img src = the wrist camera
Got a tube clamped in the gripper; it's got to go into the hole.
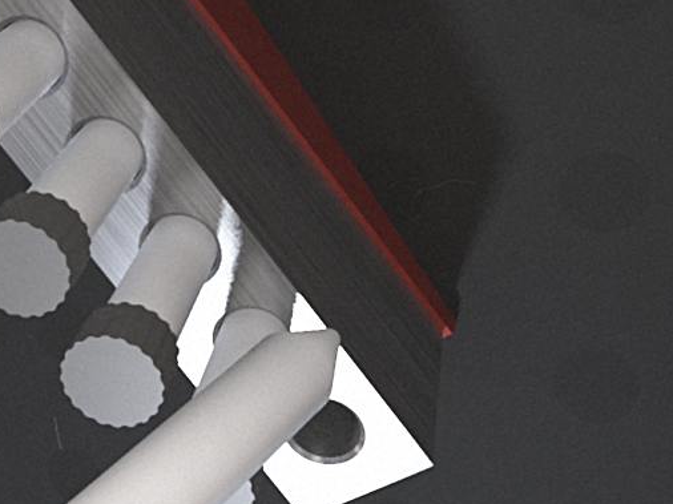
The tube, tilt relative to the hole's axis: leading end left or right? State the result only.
Right
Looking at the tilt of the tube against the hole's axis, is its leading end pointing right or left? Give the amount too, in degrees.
Right, 21°
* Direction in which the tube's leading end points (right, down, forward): [0.65, -0.37, 0.67]
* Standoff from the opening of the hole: 27.0 mm
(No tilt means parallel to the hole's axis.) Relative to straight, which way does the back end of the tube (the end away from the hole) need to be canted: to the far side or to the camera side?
Camera side
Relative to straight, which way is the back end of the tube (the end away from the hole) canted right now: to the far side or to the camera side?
Far side
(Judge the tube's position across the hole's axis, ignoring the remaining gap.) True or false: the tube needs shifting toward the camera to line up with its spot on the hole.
False
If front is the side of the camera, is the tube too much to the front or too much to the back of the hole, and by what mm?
Too much to the front, 39.6 mm.
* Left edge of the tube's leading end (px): (321, 333)
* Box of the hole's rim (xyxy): [287, 401, 360, 460]
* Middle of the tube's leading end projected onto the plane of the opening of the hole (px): (348, 265)
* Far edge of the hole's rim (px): (317, 459)
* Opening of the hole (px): (323, 431)
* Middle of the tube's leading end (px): (330, 337)
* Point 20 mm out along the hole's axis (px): (310, 491)
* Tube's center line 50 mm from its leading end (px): (162, 490)
